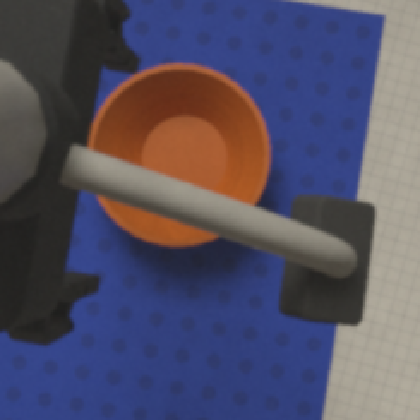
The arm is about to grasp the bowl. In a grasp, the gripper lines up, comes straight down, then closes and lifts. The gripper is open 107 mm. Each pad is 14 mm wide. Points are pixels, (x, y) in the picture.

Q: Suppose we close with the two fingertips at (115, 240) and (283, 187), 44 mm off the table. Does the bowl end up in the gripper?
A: No
